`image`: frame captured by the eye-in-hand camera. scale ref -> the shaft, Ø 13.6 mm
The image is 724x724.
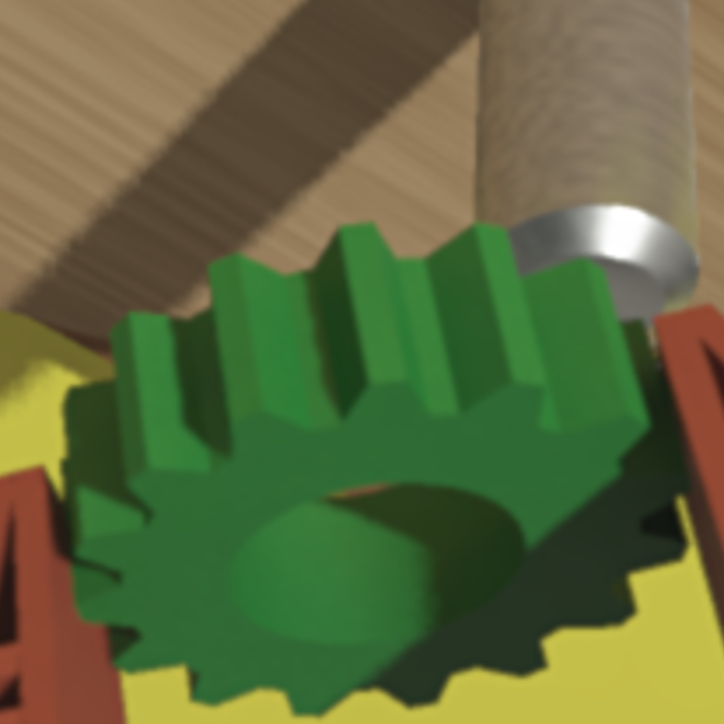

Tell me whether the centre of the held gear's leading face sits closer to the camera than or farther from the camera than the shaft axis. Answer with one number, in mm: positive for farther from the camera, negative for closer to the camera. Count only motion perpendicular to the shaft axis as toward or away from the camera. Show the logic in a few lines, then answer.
Leading end at (347, 417), shaft at (583, 303)
Gap along the axis ≈ 12.2 mm
Pushed straight on, it lands at (357, 265)
Its miss has a component of 40.2 px closer to the camera
Scale that way ≈ 10.3 px/mm
Offset = 40.2 / 10.3 = 3.9 mm
Answer: -3.9
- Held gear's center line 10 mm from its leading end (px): (372, 553)
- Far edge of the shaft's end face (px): (578, 351)
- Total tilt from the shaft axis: 11°
